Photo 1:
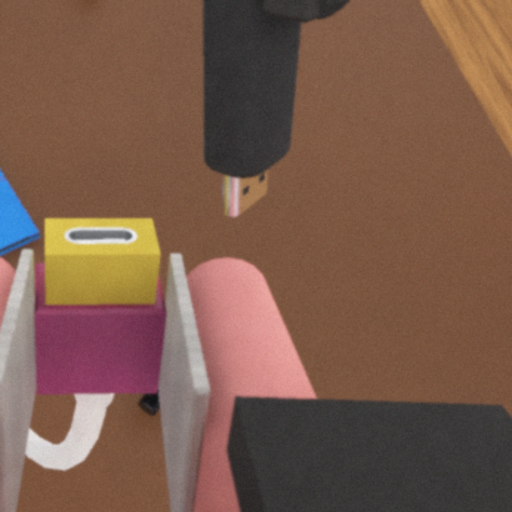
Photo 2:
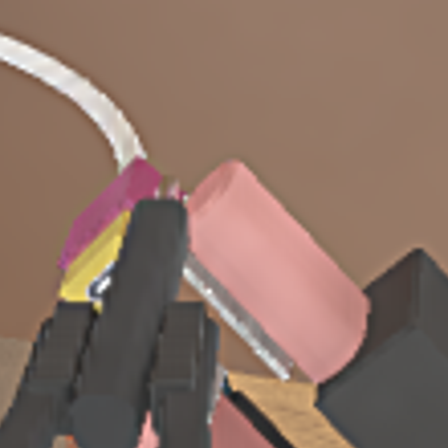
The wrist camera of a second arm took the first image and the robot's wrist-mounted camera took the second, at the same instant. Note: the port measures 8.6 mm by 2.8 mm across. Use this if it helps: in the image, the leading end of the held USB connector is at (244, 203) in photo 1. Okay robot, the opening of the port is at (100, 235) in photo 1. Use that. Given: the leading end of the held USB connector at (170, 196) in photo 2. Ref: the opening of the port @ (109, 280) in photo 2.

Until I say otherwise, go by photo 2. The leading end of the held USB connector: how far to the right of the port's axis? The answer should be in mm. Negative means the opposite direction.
5.7

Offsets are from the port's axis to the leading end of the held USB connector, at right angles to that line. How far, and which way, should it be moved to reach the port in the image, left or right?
5.7 mm left

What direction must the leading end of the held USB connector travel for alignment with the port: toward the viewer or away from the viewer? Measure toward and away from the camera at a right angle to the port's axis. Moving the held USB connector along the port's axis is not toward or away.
Away

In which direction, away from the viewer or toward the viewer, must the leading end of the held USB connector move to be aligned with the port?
Away

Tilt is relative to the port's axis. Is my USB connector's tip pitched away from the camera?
No.

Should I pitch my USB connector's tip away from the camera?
Yes.

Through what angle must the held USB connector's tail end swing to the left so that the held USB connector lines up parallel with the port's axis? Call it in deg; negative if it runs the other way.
-1

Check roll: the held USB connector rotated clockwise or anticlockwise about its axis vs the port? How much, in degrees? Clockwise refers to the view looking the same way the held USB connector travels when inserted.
43° anticlockwise

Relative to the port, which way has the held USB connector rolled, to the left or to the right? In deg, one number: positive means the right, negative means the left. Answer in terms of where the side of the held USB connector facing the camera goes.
-43

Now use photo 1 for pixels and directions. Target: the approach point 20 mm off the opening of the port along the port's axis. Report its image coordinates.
(107, 85)

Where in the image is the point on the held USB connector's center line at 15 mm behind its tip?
(249, 96)

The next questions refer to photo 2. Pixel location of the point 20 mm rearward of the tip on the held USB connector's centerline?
(145, 284)

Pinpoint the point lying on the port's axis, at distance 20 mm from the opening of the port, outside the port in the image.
(85, 358)

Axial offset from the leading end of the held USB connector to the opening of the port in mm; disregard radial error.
2.9 mm

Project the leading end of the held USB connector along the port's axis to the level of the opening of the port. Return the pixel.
(172, 187)

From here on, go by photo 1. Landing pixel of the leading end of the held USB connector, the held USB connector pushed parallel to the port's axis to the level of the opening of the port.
(241, 221)

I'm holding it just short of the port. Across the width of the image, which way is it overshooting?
To the right.
